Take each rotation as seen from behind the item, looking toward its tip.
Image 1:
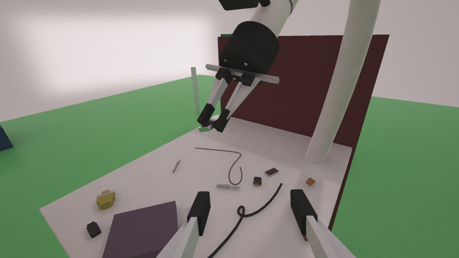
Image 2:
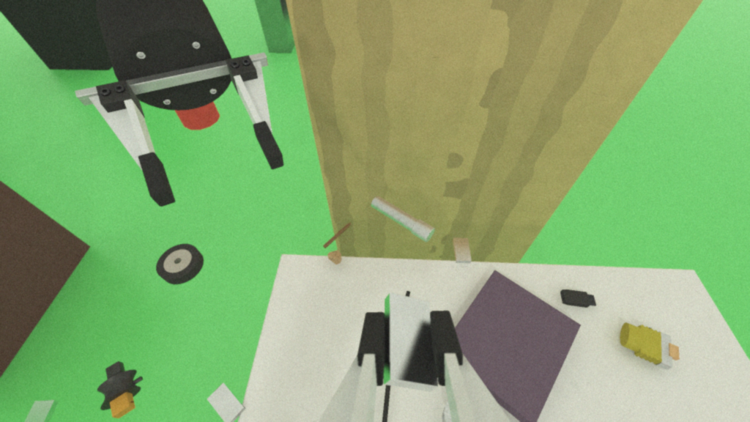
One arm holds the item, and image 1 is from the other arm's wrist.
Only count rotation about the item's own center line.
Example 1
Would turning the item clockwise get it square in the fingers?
No
